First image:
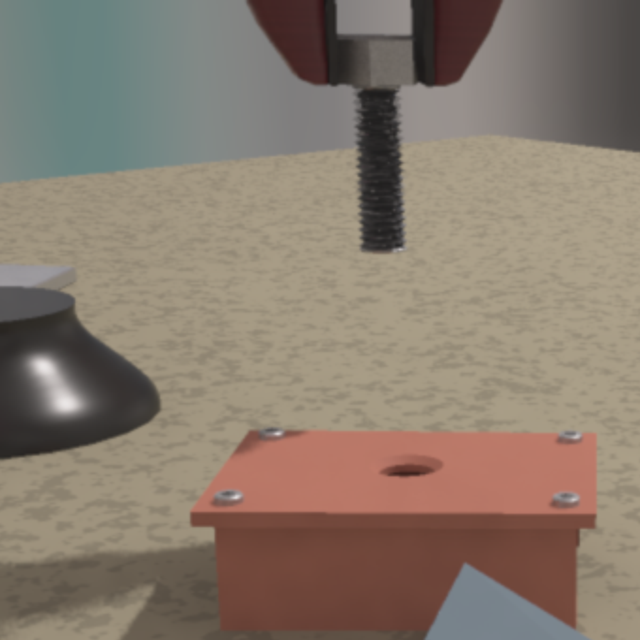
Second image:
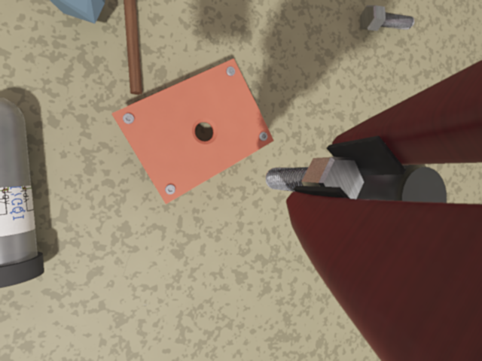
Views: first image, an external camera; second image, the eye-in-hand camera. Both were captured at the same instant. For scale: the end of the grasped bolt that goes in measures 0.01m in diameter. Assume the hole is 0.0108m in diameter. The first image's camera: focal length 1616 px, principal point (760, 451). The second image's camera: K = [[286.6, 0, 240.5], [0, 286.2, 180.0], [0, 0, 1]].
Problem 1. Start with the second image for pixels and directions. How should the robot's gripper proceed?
Move the grasped bolt 30 mm up in the image and 16 mm closer to the camera. Then slide it straight in.
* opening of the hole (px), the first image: (406, 465)
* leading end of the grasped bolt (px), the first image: (383, 250)
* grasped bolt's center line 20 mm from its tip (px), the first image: (379, 152)
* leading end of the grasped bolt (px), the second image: (274, 178)
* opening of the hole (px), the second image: (205, 131)
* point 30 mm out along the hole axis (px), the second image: (221, 121)
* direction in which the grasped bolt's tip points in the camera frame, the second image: [-0.39, -0.04, 0.92]
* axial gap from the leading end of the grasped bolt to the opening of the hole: 36 mm
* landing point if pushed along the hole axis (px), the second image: (244, 178)
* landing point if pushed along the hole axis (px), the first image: (388, 417)
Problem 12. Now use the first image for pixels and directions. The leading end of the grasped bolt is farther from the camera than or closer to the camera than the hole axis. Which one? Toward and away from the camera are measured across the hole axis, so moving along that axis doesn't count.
farther
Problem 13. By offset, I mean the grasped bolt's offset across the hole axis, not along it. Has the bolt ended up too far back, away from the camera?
Yes
